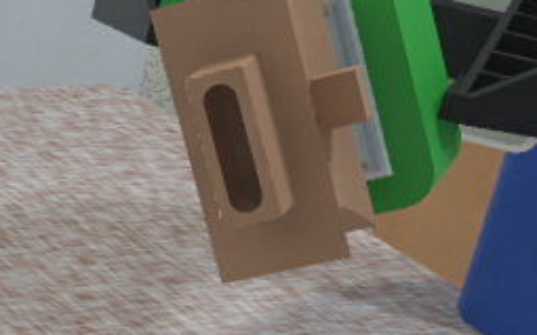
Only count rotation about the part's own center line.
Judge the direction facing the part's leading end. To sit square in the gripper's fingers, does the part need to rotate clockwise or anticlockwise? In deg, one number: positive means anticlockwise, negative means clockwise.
-29
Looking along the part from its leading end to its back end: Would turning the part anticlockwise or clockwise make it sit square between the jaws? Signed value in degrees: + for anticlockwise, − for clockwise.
-29
